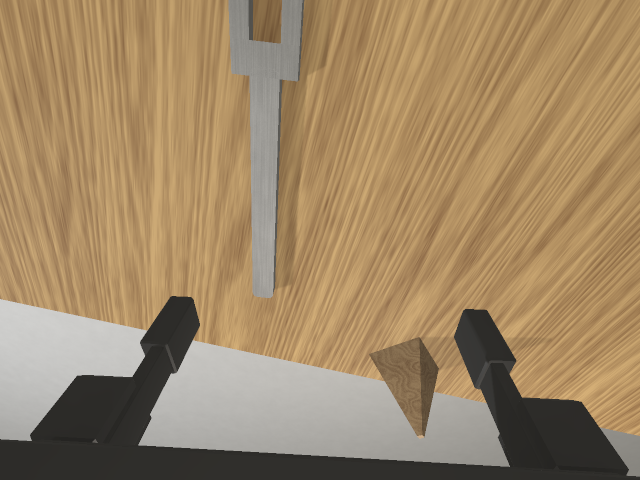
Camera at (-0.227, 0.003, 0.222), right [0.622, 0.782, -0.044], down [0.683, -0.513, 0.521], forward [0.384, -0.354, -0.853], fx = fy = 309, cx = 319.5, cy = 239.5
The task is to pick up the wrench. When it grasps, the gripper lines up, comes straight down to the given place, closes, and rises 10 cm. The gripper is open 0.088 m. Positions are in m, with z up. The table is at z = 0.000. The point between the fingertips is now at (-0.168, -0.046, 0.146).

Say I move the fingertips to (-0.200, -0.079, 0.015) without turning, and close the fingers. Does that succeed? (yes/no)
no

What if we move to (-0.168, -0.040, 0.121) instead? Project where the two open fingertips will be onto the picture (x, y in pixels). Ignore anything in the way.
(229, 262) and (448, 270)

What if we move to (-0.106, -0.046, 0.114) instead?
(315, 337) and (491, 346)

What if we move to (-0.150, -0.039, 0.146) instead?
(249, 333) and (499, 345)
